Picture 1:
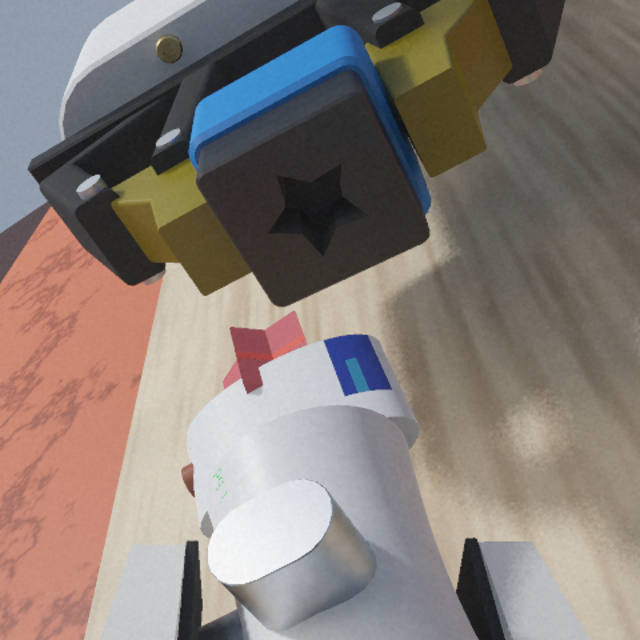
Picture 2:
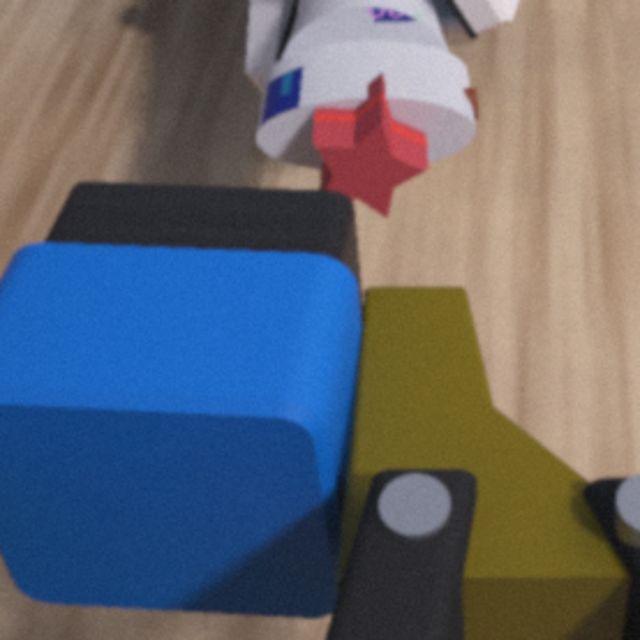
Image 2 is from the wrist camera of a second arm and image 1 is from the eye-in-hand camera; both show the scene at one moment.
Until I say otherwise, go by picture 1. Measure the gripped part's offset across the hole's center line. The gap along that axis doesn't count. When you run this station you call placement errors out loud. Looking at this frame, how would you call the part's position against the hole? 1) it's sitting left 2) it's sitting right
1
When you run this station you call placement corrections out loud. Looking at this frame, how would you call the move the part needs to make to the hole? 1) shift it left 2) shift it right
2
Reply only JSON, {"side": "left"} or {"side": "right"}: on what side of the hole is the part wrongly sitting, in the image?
{"side": "left"}
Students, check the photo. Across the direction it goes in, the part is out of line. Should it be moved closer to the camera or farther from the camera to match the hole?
Closer
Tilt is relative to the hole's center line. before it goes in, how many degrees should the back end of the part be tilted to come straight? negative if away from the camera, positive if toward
+2°
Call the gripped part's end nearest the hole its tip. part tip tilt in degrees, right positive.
-9
